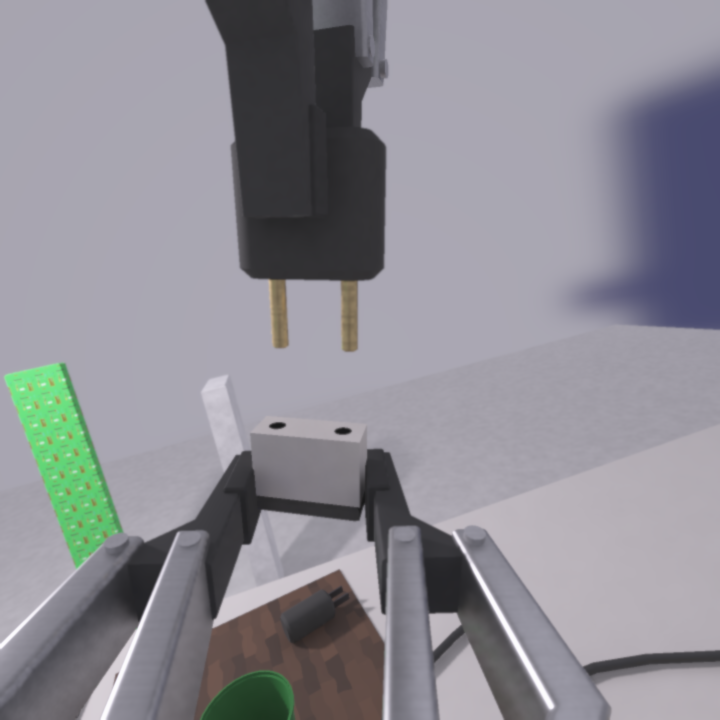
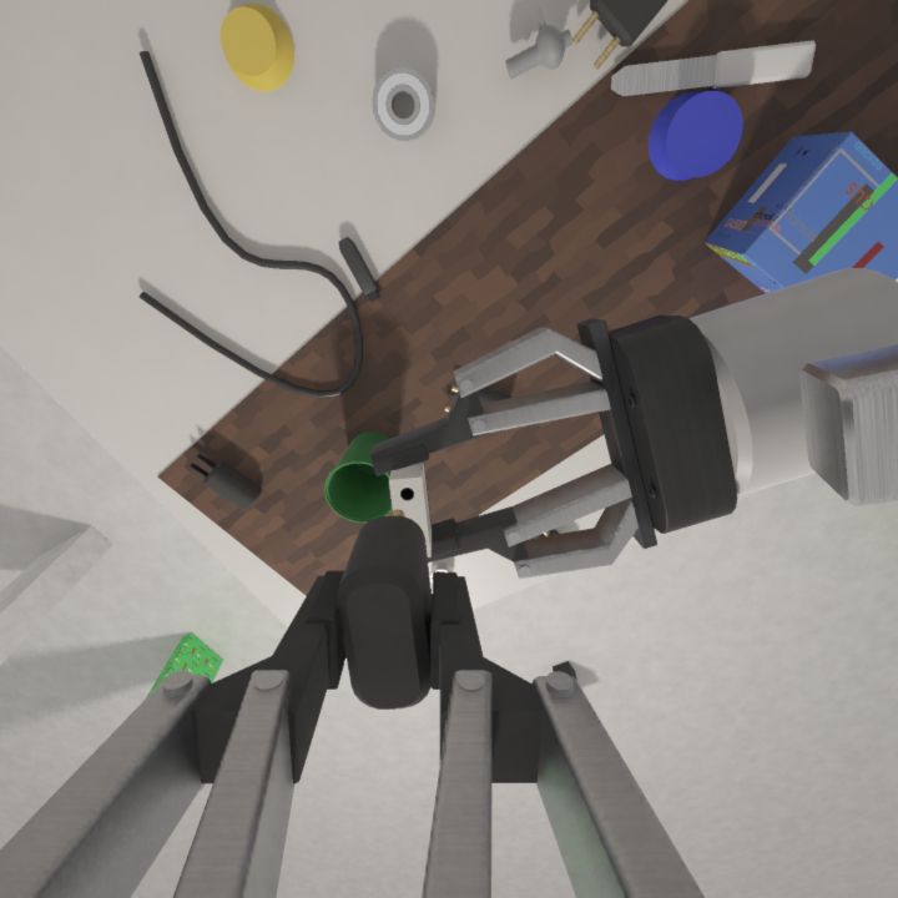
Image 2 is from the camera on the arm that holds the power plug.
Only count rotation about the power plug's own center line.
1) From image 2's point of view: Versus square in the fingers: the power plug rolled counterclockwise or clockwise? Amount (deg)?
Counterclockwise, 6°
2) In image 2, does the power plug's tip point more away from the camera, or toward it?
Away
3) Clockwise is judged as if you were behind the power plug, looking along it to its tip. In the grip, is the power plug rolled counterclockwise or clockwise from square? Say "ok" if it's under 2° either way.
Counterclockwise
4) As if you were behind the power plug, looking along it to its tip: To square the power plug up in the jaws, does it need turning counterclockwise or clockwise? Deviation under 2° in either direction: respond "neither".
Clockwise
